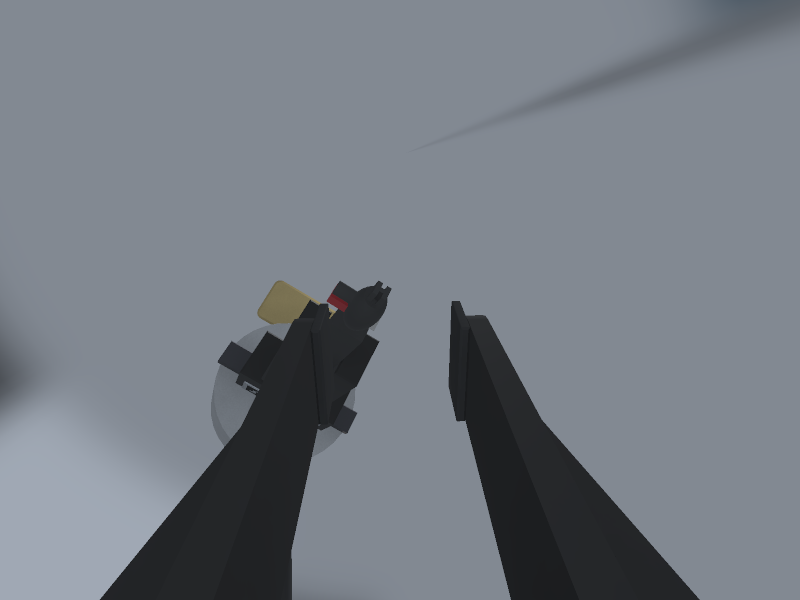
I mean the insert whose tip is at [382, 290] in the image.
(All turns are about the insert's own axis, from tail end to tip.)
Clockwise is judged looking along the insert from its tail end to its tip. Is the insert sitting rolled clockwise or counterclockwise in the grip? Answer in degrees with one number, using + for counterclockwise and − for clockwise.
0

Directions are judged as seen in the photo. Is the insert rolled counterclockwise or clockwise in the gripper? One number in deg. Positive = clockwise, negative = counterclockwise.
0
